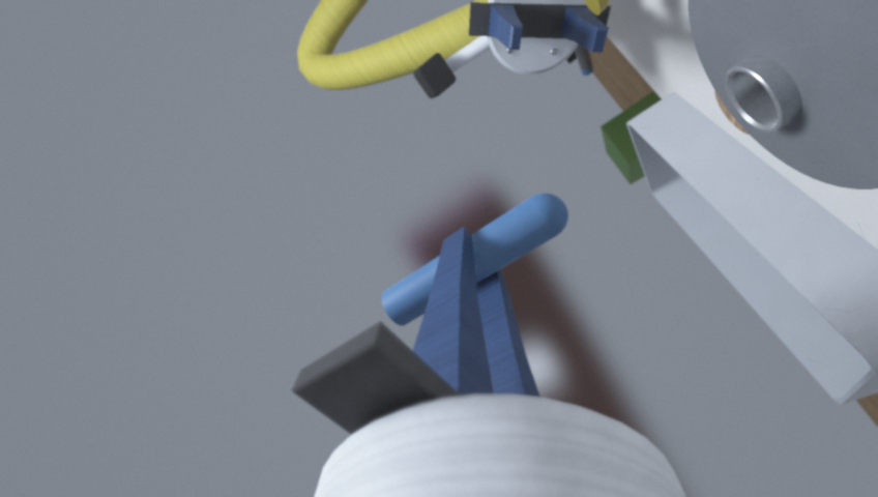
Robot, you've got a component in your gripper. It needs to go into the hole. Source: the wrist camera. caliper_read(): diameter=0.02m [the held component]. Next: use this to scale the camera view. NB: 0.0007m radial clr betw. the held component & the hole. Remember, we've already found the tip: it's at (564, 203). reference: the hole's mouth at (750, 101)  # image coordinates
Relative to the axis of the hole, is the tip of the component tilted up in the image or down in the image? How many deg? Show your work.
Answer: Tip at (564, 203)
50 mm back along its center line: (467, 263)
If it were straight, that would be at (468, 263)
The difference has a component of 0.1 px up in the image
At about 2.15 px/mm, that's 0.1 / 2.15 = 0.0 mm
Its rear end leans asin(0.0 / 50) = 0° that way
Answer: 0 deg

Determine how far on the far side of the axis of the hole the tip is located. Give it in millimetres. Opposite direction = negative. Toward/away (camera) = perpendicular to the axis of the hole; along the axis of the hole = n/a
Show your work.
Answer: Tip at (564, 203), hole at (750, 101)
Gap along the axis ≈ 68.3 mm
Pushed straight in, it lands at (735, 98)
Its miss has a component of 10.6 px farther from the camera
Scale that way ≈ 1.43 px/mm
Offset = 10.6 / 1.43 = 7.4 mm
Answer: 7.4
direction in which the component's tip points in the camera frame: [0.79, -0.51, -0.34]
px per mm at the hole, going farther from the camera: 1.5
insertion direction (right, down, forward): [0.79, -0.52, -0.34]
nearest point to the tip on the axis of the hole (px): (569, 211)
